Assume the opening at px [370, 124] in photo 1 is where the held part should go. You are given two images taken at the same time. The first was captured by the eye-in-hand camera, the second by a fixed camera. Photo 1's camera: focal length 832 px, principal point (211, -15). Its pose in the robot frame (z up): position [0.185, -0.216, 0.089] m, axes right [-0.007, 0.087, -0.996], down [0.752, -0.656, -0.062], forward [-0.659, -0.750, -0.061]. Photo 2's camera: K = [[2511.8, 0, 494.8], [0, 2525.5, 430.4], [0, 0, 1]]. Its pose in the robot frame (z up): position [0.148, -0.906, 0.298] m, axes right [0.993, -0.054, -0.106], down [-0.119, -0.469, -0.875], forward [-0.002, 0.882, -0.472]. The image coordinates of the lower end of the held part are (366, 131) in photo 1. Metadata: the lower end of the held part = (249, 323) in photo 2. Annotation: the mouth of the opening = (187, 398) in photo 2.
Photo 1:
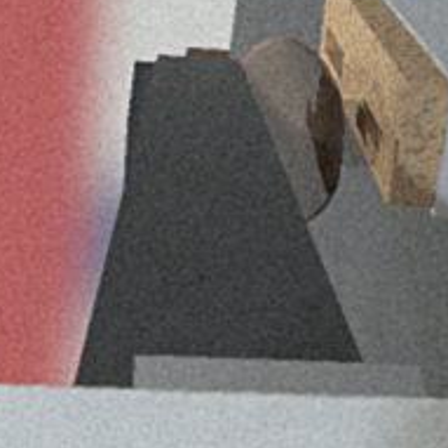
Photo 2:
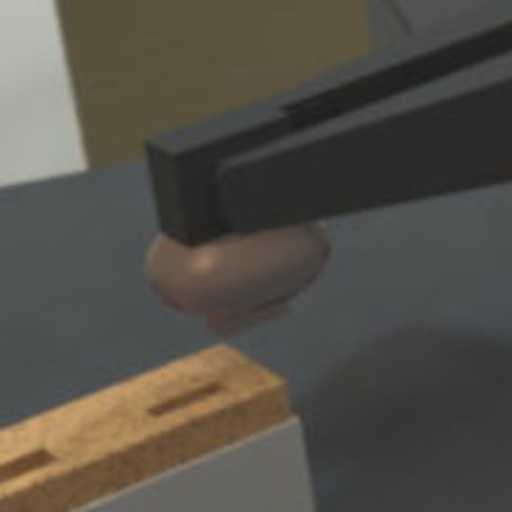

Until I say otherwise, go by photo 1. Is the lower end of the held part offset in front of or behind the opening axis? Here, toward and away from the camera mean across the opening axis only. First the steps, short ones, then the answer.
Photo 1: tip at (366, 131), opening at (370, 124)
Photo 2: tip at (249, 323), opening at (187, 398)
Let g be the gap along the axis, d the offset away from photo 1's camera, and s the offset downward in photo 1
s ≈ 1.7 mm
In photo 1 it looks 0.9 mm out along the axis: 0.97 g + 0.25 d = 0.9
In photo 2 it looks 17.6 mm across the axis (right is positive): -0.64 d + 0.77 s = 17.6
Solving: g = 7.5 mm, d = -25.5 mm
Answer: in front
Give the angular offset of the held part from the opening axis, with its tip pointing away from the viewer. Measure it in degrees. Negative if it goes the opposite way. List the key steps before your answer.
If it were straight, the held part would be seen about 76° from end-on
It's seen about 76° from end-on
Its rear end leans 76 - 76 = 0°
Answer: 0
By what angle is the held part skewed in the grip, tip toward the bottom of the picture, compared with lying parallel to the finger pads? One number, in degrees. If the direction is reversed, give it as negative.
0
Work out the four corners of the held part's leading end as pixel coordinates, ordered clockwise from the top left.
(358, 101), (378, 140), (375, 165), (355, 123)
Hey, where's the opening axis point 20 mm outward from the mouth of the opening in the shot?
(288, 119)
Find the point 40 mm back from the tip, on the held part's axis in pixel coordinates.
(176, 121)
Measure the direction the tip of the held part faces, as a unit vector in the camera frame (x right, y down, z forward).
[1.00, 0.06, 0.06]
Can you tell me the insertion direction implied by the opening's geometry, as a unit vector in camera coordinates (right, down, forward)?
[1.00, 0.06, 0.06]
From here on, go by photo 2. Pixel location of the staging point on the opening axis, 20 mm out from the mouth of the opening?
(173, 321)
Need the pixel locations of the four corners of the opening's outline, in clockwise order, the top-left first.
(143, 409), (218, 379), (231, 387), (156, 418)
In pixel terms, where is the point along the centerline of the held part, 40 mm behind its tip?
(223, 166)
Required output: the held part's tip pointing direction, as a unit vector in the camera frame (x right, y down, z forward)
[0.11, 0.88, 0.47]
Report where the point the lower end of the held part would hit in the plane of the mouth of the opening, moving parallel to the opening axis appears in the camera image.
(254, 351)
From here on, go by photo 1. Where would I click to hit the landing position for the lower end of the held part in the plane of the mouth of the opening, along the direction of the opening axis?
(401, 133)
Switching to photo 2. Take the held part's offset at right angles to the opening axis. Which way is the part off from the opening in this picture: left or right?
right
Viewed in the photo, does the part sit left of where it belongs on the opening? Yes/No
No
